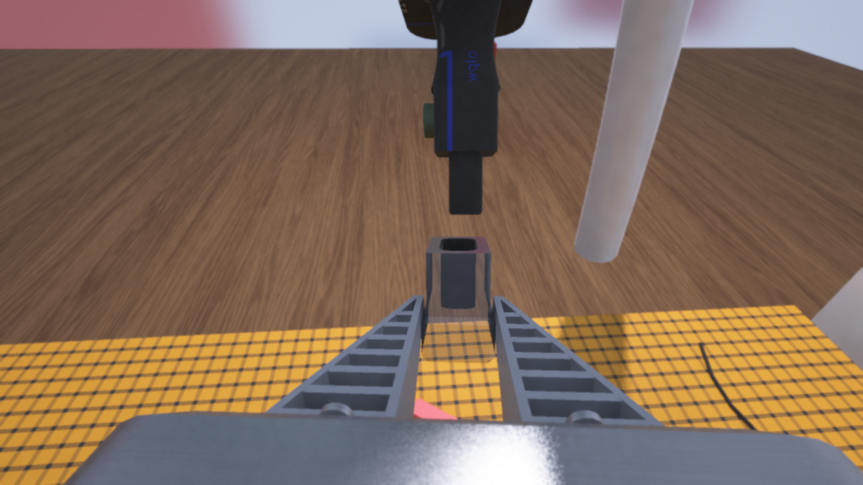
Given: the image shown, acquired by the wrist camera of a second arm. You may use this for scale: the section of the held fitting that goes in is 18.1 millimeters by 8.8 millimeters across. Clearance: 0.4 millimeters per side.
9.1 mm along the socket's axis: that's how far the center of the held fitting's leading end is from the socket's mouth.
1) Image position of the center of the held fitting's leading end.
(465, 212)
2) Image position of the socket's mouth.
(458, 244)
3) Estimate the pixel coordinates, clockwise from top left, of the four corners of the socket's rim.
(442, 238), (473, 238), (476, 250), (440, 250)
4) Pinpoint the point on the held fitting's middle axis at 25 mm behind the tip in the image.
(465, 121)
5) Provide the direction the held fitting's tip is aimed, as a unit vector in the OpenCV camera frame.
[0.01, 0.99, 0.13]
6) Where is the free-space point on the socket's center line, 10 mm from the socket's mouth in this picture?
(458, 209)
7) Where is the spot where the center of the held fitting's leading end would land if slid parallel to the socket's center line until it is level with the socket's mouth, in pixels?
(464, 244)
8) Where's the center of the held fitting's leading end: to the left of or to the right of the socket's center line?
Right
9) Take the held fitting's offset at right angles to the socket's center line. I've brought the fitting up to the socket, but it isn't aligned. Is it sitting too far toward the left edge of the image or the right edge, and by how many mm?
The right edge, 1.9 mm
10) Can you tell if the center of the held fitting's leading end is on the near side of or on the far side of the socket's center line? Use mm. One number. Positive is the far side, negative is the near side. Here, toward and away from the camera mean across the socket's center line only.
-0.8
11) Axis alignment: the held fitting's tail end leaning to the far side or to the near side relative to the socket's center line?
Far side
